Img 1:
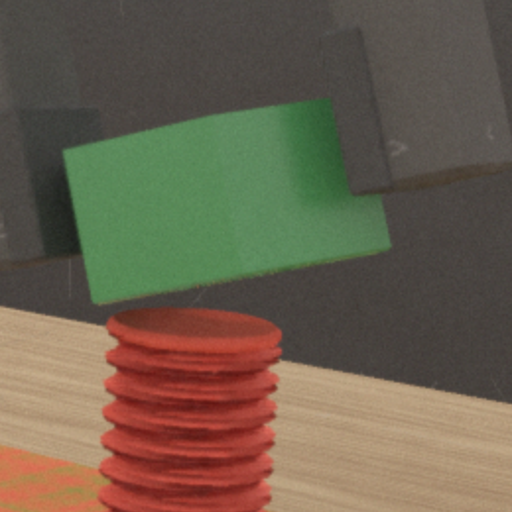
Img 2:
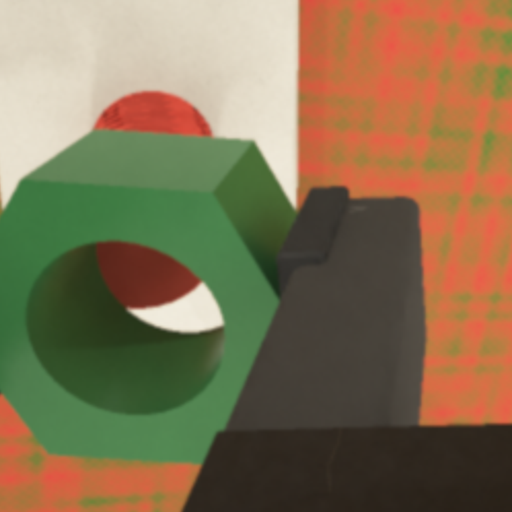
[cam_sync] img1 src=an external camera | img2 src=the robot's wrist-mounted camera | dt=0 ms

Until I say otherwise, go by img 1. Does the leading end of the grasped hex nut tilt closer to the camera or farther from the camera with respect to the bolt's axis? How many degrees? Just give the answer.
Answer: 10° closer
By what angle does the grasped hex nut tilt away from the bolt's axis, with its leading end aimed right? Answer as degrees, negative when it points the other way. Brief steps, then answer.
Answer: Leading end at (239, 278)
20 mm back along its center line: (209, 131)
If it were straight, that would be at (248, 128)
The difference has a component of 38.5 px left
At about 7.67 px/mm, that's 38.5 / 7.67 = 5.0 mm
Its tail end leans asin(5.0 / 20) = 14° that way, so its leading end points right
=> 14
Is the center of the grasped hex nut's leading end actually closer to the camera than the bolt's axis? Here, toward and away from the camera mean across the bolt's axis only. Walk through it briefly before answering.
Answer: Img 1: leading end at (239, 278), bolt at (194, 322)
Img 2: leading end at (180, 258), bolt at (141, 245)
Let g be the gap along the axis, d the offset away from img 1's camera, and s the offset to the right in img 1
s ≈ 5.5 mm
In img 1 it looks 6.3 mm out along the axis: 0.98 g + 0.18 d = 6.3
In img 2 it looks 1.5 mm out along the axis: 0.45 g - 0.72 d - 0.53 s = 1.5
Solving: g = 6.8 mm, d = -1.9 mm
=> Yes
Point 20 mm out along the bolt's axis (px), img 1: (203, 175)
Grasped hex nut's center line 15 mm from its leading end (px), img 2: (142, 309)
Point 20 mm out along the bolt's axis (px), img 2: (133, 315)
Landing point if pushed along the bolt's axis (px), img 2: (180, 237)
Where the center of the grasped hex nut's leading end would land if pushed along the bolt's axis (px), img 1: (236, 327)
